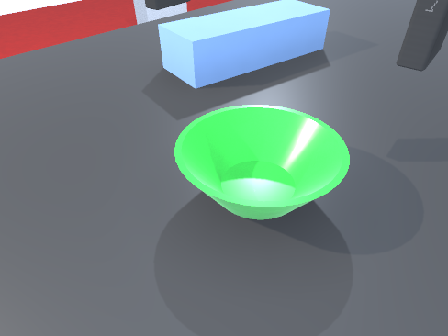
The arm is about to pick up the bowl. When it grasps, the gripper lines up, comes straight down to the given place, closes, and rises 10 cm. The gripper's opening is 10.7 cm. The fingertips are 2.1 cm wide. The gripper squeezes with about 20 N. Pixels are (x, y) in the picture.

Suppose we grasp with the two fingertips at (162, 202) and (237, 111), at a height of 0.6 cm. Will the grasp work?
No.
